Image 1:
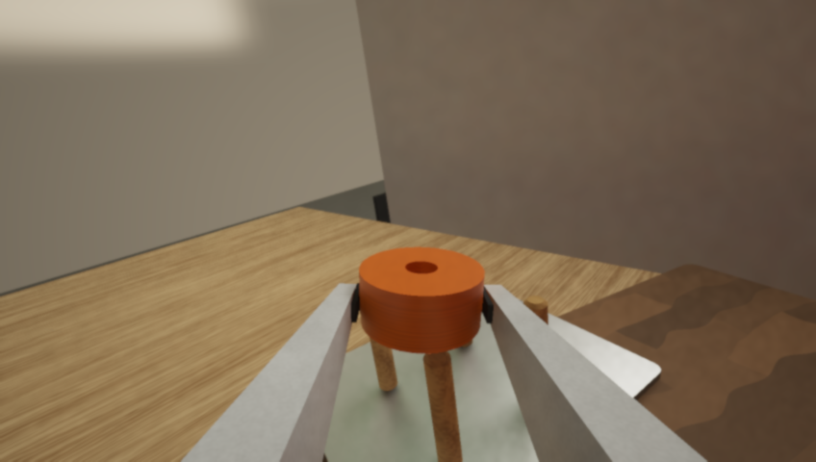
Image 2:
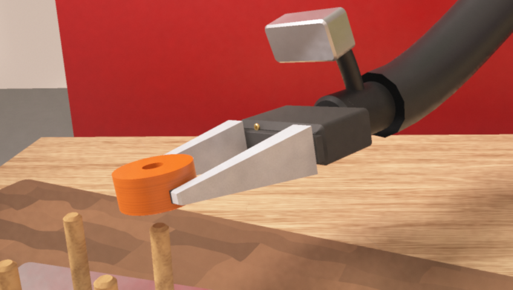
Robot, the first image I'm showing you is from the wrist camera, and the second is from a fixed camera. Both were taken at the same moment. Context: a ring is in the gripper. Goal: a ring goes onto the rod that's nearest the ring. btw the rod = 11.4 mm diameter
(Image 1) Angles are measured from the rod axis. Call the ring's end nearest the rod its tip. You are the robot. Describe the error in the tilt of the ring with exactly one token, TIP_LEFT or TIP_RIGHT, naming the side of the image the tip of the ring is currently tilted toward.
TIP_LEFT
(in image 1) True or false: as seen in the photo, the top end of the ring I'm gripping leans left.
False
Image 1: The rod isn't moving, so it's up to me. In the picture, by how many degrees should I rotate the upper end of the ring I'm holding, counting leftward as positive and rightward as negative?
9°
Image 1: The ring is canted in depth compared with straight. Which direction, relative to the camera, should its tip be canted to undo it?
Away from the camera
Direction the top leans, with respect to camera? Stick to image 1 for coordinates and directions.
Away from the camera.
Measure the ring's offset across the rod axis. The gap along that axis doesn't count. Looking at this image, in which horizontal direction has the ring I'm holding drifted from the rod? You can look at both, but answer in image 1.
To the left.
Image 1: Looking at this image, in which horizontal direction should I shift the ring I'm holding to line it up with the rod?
To the right.
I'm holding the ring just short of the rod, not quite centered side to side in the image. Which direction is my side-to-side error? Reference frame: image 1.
Leftward.
